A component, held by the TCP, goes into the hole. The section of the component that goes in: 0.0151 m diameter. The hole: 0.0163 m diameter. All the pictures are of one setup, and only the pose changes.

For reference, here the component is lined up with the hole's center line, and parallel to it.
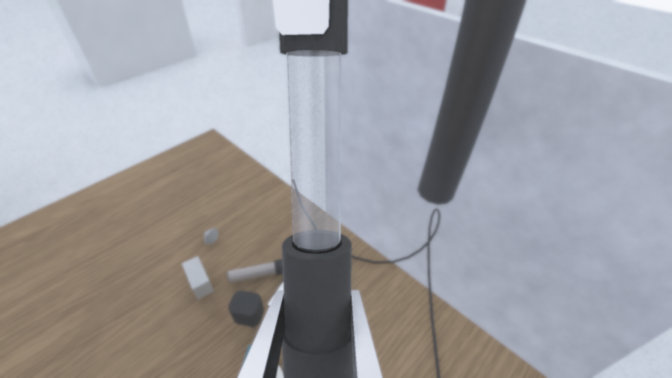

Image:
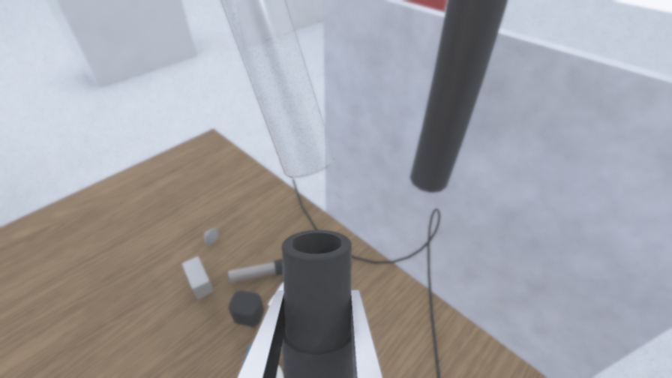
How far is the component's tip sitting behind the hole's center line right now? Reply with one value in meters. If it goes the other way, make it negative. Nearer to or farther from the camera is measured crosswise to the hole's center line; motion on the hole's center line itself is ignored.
-0.0059

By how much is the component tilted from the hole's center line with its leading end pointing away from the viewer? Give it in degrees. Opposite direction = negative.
5

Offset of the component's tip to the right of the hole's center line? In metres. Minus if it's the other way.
-0.0015
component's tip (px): (310, 168)
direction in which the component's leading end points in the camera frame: [0.29, 0.89, 0.35]
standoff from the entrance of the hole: 0.0259 m

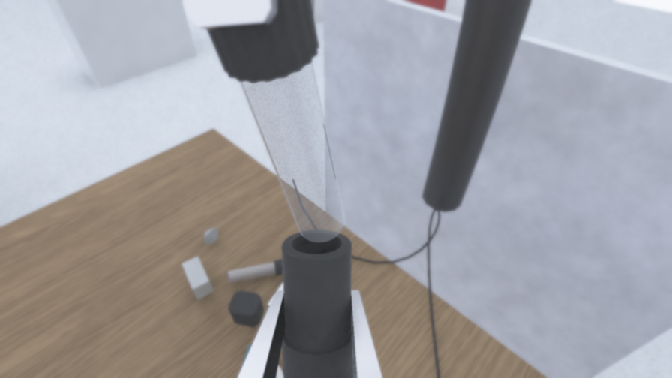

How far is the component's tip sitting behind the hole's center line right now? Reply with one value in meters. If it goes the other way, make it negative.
-0.0003

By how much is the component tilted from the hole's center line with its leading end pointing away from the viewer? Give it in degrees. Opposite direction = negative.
33

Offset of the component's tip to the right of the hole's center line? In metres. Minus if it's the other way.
0.0018
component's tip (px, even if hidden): (322, 223)
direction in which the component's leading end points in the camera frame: [0.14, 0.65, 0.75]
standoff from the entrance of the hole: 0.0067 m

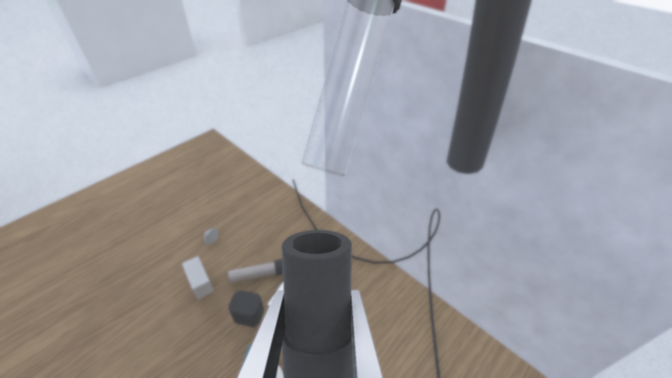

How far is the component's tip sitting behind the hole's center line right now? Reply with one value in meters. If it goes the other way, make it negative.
0.0084

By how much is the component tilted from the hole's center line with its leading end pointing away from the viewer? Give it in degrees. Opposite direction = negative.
-12

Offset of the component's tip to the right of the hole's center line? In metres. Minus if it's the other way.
0.0022
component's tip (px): (322, 170)
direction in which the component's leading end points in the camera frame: [-0.28, 0.96, 0.04]
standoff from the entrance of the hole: 0.0218 m

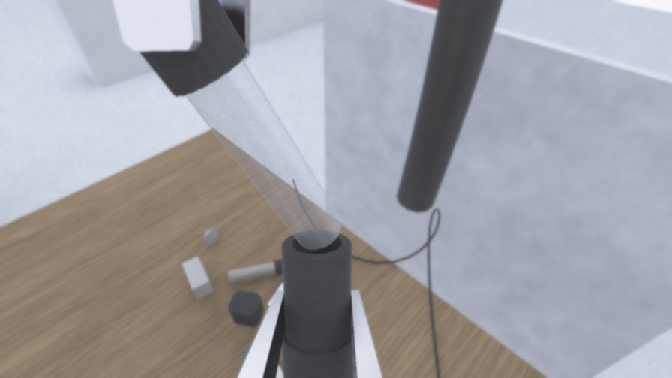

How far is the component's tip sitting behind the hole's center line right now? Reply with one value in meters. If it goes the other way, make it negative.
-0.0005

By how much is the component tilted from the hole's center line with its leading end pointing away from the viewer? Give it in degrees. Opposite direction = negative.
24

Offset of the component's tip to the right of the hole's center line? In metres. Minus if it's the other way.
0.0015
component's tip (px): (321, 231)
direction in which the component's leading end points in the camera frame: [0.40, 0.69, 0.60]
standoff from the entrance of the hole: 0.0040 m

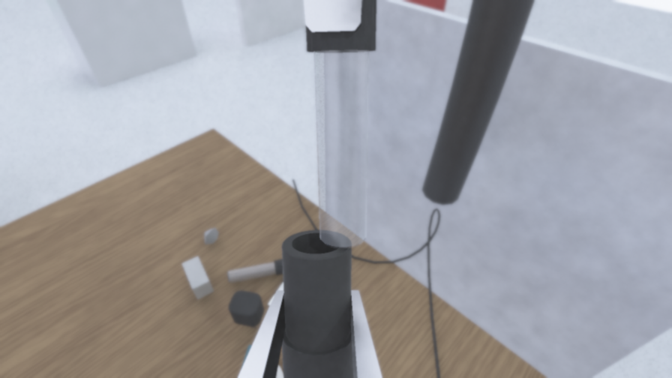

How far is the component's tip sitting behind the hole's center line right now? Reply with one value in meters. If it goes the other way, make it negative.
0.0018

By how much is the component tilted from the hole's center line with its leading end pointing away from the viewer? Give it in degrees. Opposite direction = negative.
4

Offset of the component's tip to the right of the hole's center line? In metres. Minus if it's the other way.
0.0085
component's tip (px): (343, 238)
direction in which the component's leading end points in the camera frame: [0.02, 0.94, 0.33]
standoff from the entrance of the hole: 0.0006 m

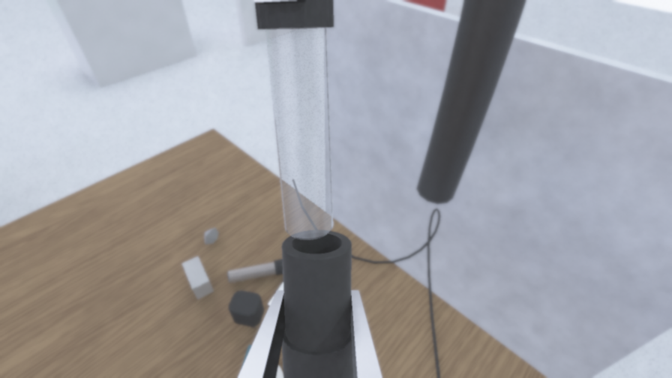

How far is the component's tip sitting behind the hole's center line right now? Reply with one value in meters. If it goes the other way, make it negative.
-0.0013

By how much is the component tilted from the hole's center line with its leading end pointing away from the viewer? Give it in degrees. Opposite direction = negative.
8

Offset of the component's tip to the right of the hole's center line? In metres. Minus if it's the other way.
-0.0023
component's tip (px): (309, 228)
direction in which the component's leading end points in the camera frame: [0.03, 0.91, 0.41]
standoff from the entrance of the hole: 0.0056 m

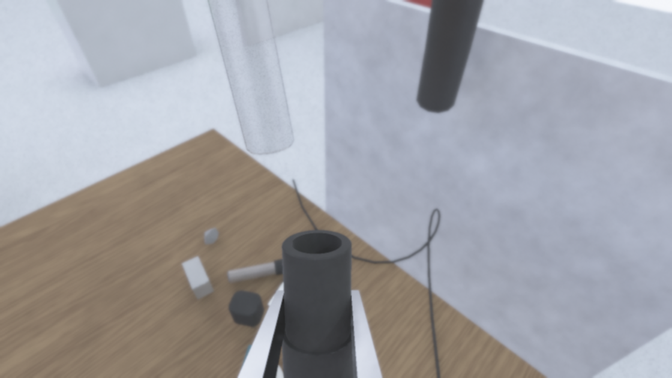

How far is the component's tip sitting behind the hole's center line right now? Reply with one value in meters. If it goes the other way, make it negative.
0.0063

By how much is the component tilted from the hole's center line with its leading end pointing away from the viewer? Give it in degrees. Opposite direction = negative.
11

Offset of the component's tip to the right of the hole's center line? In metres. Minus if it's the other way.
-0.0134
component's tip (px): (271, 146)
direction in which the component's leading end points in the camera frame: [0.13, 0.88, 0.46]
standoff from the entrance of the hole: 0.0305 m
